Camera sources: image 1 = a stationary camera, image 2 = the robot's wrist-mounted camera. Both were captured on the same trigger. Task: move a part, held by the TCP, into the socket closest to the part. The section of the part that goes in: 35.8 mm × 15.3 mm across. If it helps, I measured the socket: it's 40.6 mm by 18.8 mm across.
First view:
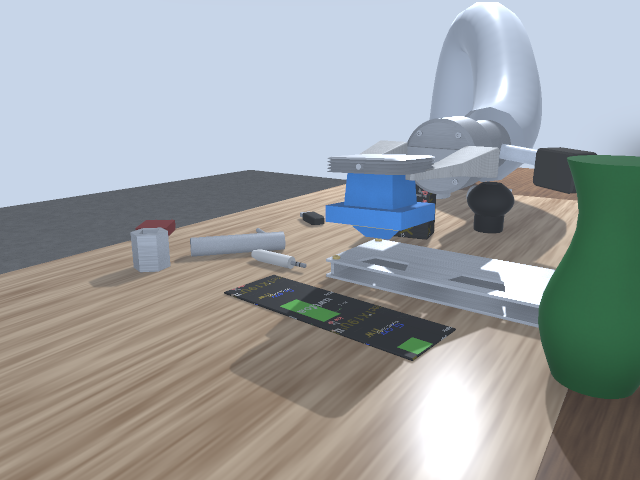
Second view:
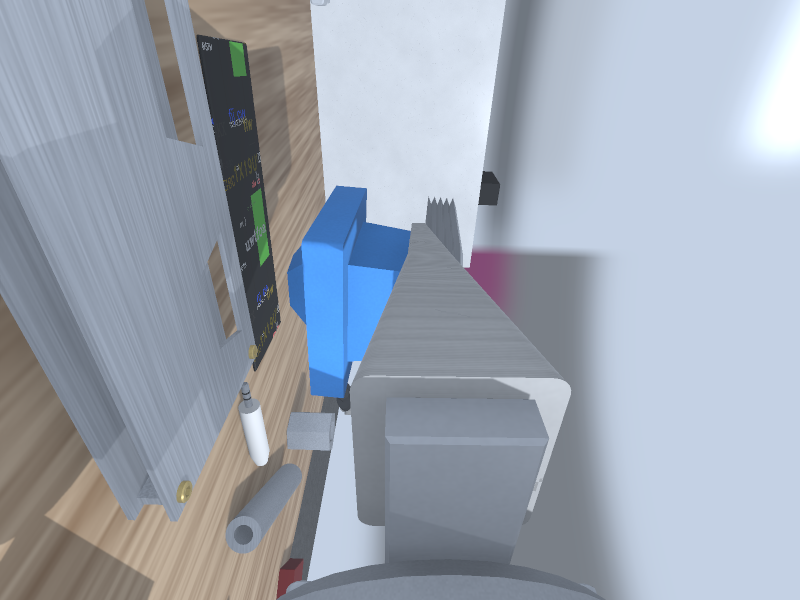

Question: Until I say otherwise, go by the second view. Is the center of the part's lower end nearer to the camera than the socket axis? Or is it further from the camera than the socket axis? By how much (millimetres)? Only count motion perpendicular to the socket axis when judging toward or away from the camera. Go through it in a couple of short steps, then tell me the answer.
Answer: The second view: tip at (291,283), socket at (222,298)
The first view: tip at (380,237), socket at (385,262)
Let g be the gap along the axis, d the offset away from the second view's camera, and s the offset downward in the second view
s ≈ -6.0 mm
In the second view it looks 22.5 mm out along the axis: 0.92 g + 0.39 d + 0.01 s = 22.5
In the first view it looks -4.3 mm across the axis (right is positive): -0.87 d - 0.49 s = -4.3
Solving: g = 21.0 mm, d = 8.3 mm
Answer: further, 8.3 mm
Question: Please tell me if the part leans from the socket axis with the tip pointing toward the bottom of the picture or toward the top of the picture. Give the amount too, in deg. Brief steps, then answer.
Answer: Tip at (291,283)
30 mm back along its center line: (375,291)
If it were straight, that would be at (376,286)
The difference has a component of 4.7 px toward the bottom of the picture
At about 2.81 px/mm, that's 4.7 / 2.81 = 1.7 mm
Its back end leans asin(1.7 / 30) = 3° that way, so its tip points toward the top of the picture
Answer: up, 3°
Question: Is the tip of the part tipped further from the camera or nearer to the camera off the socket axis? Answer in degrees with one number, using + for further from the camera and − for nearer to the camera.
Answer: +1
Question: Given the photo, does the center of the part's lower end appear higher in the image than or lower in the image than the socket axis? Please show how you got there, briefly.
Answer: Tip at (291,283), socket at (222,298)
Gap along the axis ≈ 20.9 mm
Pushed straight in, it lands at (232,281)
Its miss has a component of 17.3 px toward the top of the picture
Scale that way ≈ 2.89 px/mm
Offset = 17.3 / 2.89 = 6.0 mm
Answer: higher
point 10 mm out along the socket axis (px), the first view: (385,248)
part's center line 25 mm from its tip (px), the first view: (380,201)
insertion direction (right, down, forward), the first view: [0.00, 0.97, 0.25]
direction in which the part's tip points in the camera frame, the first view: [0.01, 0.98, 0.19]
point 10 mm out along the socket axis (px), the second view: (252,299)
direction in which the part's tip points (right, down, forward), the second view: [-1.00, -0.09, 0.01]
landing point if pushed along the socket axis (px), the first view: (379,266)
